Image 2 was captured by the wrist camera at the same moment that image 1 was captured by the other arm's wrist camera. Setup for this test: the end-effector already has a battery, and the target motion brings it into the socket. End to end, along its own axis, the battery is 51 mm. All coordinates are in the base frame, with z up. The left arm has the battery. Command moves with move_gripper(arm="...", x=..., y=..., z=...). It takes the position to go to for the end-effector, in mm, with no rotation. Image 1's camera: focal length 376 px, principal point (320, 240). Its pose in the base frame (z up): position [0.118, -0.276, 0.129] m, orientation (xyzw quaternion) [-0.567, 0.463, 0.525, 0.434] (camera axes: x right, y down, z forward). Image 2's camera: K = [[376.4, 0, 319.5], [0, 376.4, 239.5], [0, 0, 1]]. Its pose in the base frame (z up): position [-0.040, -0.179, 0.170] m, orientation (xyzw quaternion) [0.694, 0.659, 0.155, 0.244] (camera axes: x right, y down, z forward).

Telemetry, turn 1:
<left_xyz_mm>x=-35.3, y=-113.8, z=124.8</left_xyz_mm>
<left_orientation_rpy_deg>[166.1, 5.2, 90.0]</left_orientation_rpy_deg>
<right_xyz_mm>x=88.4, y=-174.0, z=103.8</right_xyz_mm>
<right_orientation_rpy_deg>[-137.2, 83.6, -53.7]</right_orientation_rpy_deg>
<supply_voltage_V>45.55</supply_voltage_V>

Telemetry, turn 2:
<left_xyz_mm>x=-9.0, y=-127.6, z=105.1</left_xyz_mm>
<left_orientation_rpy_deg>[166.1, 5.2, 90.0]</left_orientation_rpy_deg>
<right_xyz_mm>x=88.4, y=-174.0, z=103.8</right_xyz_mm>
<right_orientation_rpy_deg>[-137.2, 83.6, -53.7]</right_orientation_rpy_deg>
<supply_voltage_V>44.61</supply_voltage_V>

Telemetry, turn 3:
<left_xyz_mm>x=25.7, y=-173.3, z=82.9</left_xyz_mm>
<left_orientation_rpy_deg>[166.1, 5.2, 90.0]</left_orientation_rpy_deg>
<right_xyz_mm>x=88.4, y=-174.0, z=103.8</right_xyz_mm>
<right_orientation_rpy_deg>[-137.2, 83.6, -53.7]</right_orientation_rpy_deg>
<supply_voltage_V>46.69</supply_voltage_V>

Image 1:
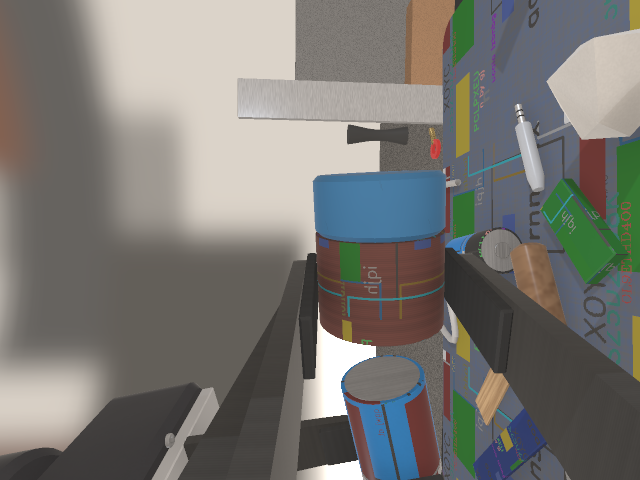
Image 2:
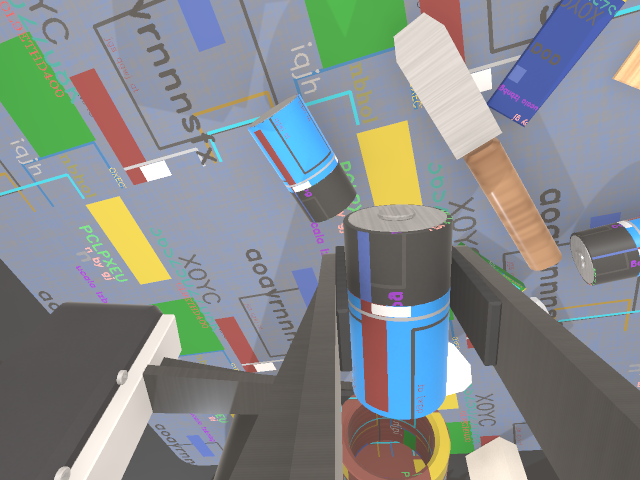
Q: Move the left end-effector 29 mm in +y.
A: move_gripper(arm="left", x=25.7, y=-144.3, z=82.9)

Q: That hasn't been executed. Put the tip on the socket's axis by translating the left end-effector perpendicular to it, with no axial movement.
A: move_gripper(arm="left", x=25.7, y=-175.4, z=83.5)
